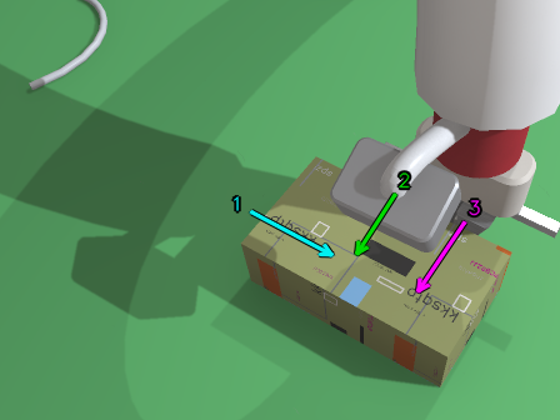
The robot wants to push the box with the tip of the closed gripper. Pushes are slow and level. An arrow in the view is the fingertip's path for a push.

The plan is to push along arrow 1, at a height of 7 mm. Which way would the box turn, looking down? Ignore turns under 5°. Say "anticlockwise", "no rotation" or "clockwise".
no rotation
